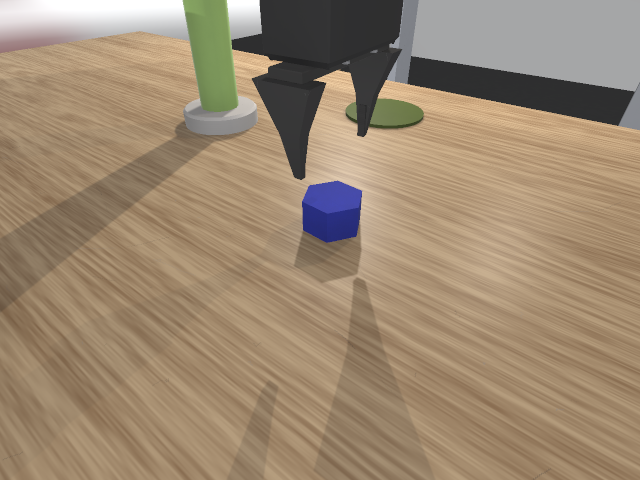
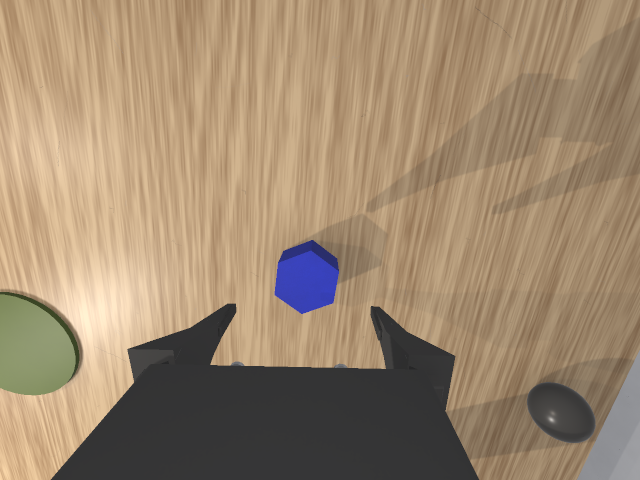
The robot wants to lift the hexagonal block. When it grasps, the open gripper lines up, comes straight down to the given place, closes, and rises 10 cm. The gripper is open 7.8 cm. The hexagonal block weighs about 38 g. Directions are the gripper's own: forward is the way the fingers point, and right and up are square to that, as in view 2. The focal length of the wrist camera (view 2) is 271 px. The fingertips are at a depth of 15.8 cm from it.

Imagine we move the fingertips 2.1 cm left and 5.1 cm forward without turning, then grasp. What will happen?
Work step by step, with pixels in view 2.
Open fingertips: (229, 271) and (331, 273)
Their height above the table: 1.0 cm
Way in: a finger hits the hexagonal block at (333, 279).
Answer: A finger hits the hexagonal block on the way in.
